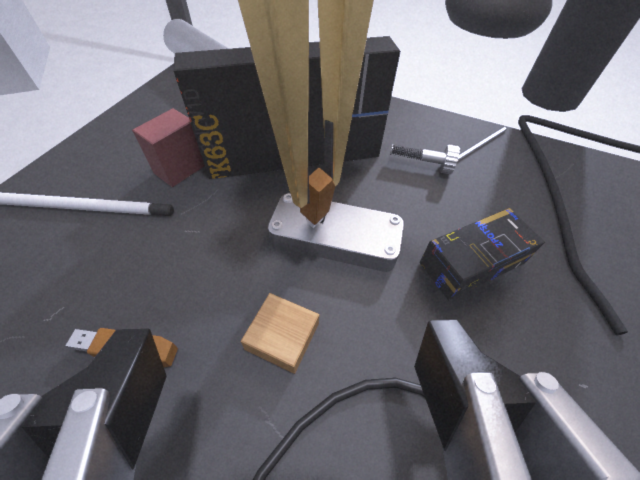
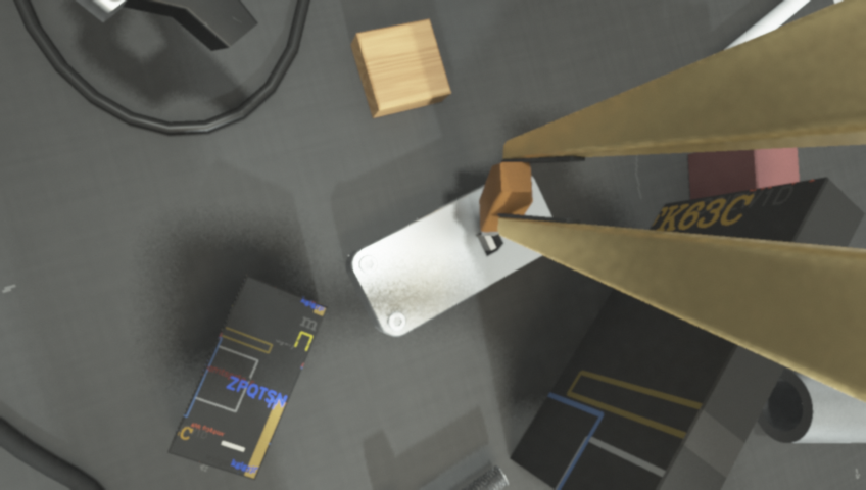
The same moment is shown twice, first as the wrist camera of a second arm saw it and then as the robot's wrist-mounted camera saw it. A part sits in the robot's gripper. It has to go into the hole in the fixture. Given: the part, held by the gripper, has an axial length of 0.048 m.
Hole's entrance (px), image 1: [318, 216]
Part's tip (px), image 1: [313, 219]
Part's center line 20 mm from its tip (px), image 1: [315, 205]
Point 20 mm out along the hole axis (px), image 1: [319, 192]
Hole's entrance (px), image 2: [490, 240]
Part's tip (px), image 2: [491, 224]
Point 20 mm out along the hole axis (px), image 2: [514, 237]
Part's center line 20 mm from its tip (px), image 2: [500, 207]
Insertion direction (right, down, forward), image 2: [-0.30, 0.05, 0.95]
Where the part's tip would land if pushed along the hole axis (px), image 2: [487, 225]
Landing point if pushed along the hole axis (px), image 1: [313, 223]
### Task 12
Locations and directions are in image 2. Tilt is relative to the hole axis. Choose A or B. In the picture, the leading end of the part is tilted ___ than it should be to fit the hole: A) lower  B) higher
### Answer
A
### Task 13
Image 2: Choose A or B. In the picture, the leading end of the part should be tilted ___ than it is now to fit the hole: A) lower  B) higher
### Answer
B
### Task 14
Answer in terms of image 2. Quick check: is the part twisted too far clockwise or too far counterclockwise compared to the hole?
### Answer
clockwise
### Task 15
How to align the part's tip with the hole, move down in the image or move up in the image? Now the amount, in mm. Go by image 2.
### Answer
5.5 mm down
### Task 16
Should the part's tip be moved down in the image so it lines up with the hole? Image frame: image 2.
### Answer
Yes
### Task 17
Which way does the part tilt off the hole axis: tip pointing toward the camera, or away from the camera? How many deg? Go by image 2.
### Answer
12° away
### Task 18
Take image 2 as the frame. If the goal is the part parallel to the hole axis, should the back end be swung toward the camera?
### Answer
No
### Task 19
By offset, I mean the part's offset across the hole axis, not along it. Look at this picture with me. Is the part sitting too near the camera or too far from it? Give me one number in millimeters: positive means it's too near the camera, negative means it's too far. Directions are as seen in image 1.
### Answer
+4.8 mm
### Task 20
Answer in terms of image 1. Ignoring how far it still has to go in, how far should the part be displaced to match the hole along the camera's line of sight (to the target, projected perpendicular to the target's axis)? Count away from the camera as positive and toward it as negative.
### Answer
+4.8 mm
